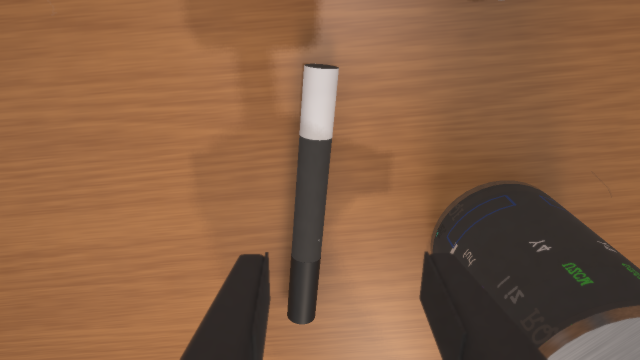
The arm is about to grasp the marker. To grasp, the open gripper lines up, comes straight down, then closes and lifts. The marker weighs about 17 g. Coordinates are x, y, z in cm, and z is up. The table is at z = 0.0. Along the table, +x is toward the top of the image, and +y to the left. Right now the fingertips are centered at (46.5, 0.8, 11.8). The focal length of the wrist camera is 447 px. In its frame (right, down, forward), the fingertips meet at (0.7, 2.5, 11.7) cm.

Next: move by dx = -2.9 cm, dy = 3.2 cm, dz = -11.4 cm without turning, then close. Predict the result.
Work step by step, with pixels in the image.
Open fingertips: (226, 200) and (303, 199)
Their height above the table: 0.5 cm
Way in: a finger hits the marker at (311, 198).
Answer: A finger hits the marker on the way in.
